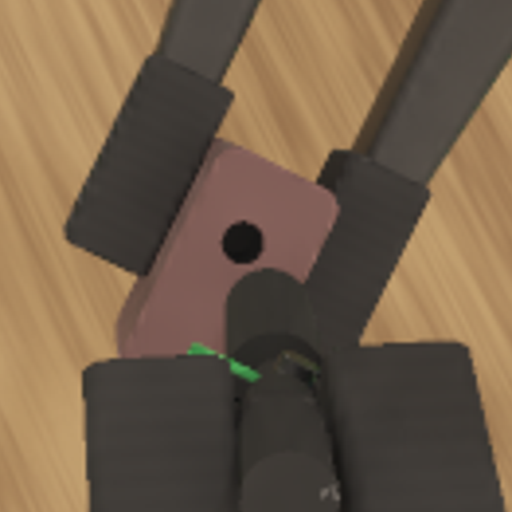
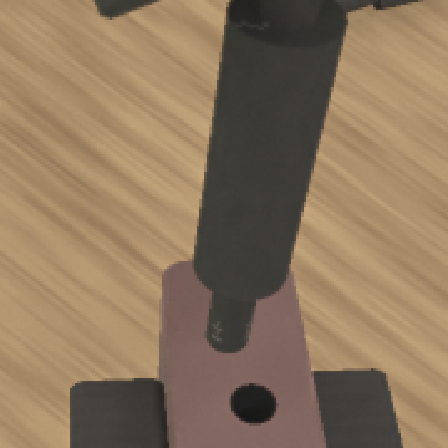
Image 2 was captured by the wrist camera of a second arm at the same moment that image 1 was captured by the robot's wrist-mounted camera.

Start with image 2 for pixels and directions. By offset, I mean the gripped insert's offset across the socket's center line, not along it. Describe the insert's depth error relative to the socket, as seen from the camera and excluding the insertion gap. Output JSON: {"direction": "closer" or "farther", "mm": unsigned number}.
{"direction": "farther", "mm": 1.9}

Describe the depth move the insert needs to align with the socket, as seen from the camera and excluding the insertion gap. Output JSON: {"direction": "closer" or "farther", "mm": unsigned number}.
{"direction": "closer", "mm": 1.9}

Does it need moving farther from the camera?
No.

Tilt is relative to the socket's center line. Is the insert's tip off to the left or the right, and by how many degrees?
The left, 2°

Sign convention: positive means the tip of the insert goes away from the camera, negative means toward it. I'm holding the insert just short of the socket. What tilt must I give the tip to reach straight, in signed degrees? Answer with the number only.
7

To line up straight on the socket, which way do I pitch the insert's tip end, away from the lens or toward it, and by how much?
Away from the lens, 7°

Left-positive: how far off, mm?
3.6 mm

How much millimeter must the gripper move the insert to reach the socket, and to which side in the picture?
3.6 mm to the right
